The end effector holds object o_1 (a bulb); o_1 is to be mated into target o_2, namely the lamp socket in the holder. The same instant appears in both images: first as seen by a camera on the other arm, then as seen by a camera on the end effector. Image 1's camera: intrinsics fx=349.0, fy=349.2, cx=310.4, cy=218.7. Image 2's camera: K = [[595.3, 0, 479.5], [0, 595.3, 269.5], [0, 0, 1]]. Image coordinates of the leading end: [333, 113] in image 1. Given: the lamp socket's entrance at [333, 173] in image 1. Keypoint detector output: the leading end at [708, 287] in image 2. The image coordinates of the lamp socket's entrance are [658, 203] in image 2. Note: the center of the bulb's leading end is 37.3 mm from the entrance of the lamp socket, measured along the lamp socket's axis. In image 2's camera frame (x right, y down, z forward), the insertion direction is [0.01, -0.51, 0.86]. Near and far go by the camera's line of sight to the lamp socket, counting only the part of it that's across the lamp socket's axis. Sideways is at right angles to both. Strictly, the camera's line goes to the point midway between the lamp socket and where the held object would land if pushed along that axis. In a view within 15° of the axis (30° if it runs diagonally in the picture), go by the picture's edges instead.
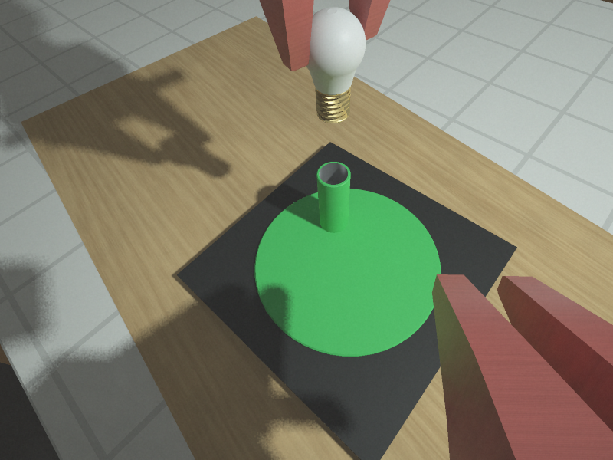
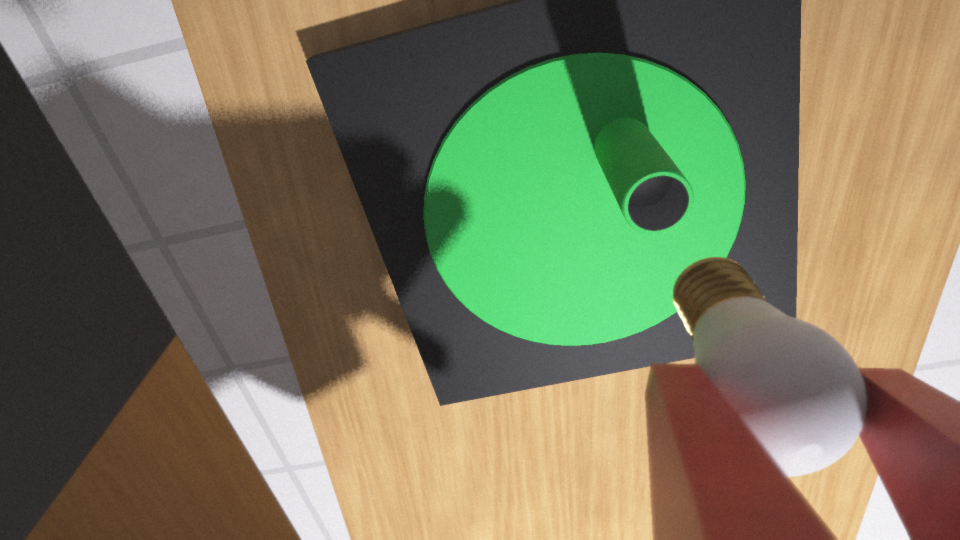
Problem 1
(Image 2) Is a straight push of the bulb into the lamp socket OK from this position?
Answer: Yes. It's lined up and straight, so push it straight in.
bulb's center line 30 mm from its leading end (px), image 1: [332, 41]
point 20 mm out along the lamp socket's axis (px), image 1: [333, 144]
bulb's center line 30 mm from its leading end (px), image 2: [777, 399]
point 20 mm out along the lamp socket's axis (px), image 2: [682, 243]
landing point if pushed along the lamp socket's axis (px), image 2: [658, 204]
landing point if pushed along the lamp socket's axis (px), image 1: [333, 173]
